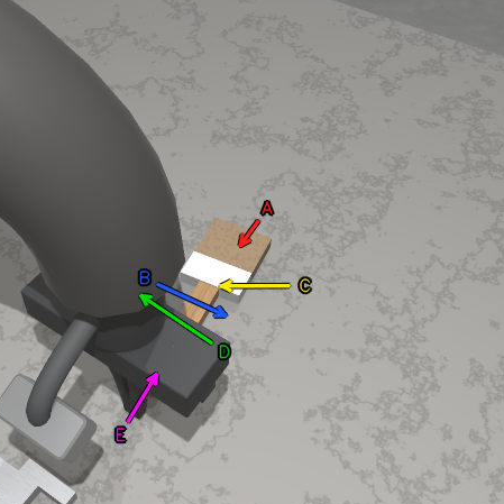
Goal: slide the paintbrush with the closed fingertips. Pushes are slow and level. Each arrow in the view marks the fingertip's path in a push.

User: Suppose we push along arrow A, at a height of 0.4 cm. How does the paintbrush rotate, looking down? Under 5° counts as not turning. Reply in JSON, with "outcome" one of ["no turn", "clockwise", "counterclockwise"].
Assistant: {"outcome": "no turn"}
